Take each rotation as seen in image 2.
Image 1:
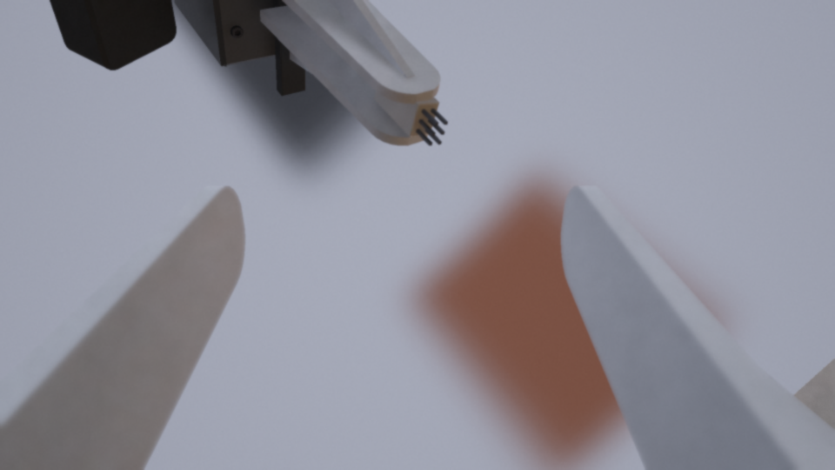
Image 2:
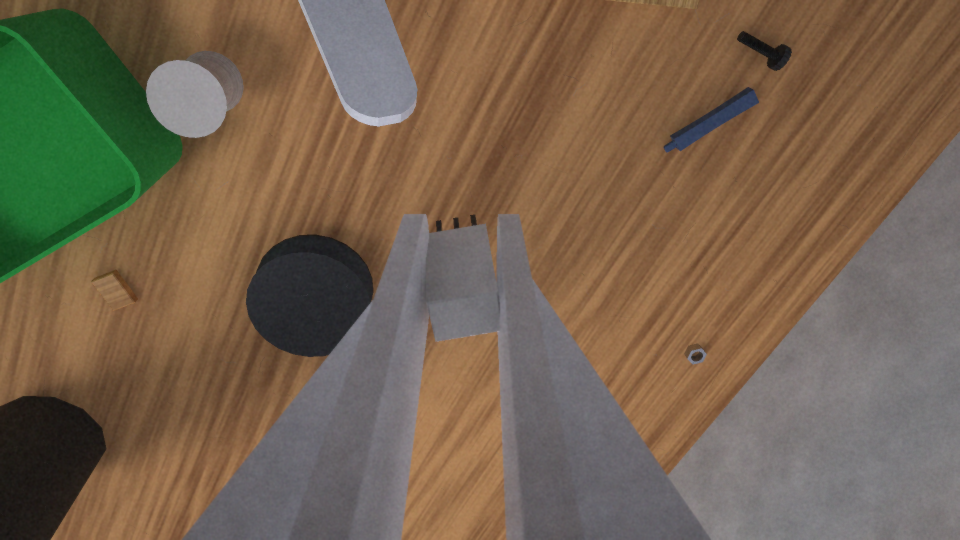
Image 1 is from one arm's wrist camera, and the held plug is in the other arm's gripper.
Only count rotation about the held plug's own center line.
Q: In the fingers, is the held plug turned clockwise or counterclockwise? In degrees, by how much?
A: 8.5 degrees counterclockwise
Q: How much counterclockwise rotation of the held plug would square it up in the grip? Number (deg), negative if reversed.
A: -8.5
